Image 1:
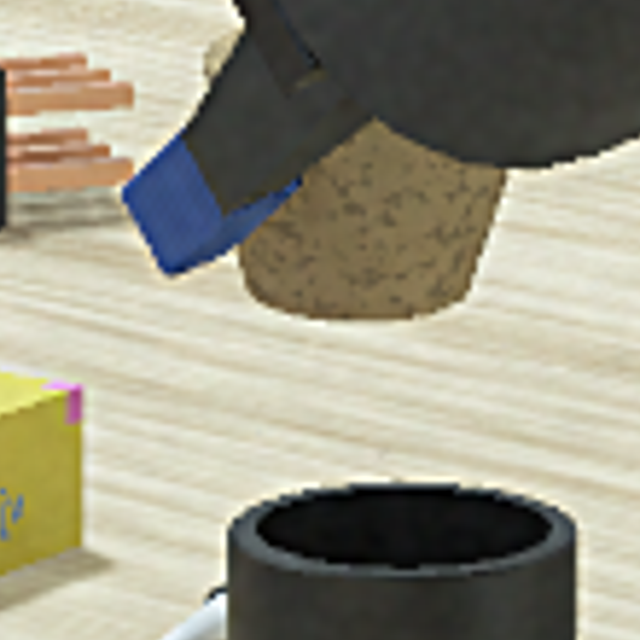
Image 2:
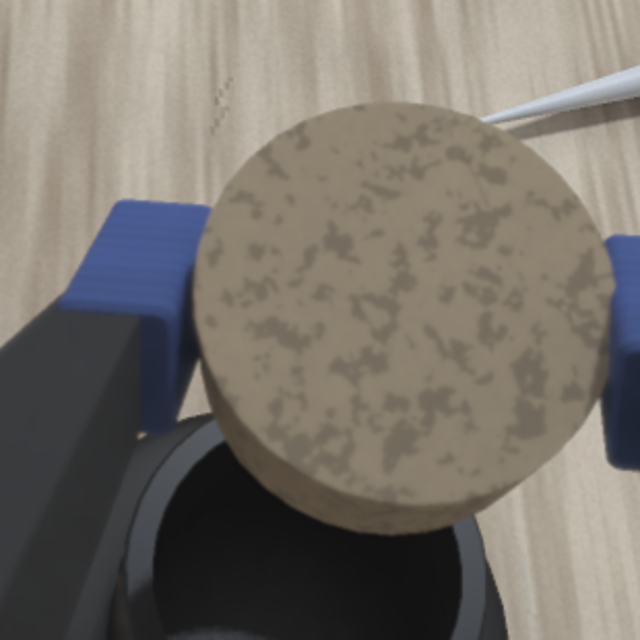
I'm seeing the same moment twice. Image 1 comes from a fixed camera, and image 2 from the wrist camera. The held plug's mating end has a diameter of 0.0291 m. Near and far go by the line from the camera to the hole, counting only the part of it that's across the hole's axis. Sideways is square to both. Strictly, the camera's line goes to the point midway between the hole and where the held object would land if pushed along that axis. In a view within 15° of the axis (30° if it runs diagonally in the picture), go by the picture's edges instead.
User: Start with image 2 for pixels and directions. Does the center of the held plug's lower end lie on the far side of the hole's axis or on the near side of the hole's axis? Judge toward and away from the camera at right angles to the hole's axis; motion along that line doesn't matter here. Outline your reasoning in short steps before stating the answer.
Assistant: Image 2: leading end at (366, 393), hole at (310, 566)
Image 1: leading end at (358, 284), hole at (403, 527)
Let g be the gap along the axis, d the offset away from image 2's camera, and s the offset to the right in image 2
s ≈ -2.7 mm
In image 2 it looks 14.3 mm out along the axis: 0.34 g + 0.94 d + 0.02 s = 14.3
In image 1 it looks 23.9 mm out along the axis: 0.96 g + 0.26 d + 0.08 s = 23.9
Solving: g = 23.3 mm, d = 6.9 mm
So: far side

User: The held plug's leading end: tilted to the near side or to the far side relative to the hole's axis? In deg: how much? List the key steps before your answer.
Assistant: If it were straight, the held plug would be seen about 26° from end-on
It's seen about 20° from end-on
Its upper end leans 26 - 20 = 6° to the near side, so its leading end points to the far side
So: 6° to the far side

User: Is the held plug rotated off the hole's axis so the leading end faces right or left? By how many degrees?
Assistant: 1° right
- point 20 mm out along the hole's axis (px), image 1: (405, 330)
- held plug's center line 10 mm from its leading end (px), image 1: (360, 187)
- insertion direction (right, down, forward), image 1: [0.02, 0.93, 0.36]
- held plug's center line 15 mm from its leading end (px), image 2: (392, 330)
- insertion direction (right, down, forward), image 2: [-0.22, 0.57, 0.79]
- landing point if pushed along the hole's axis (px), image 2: (319, 489)
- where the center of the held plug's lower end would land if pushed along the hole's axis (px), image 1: (356, 511)

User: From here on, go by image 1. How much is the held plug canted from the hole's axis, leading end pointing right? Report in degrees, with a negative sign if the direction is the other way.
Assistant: -1
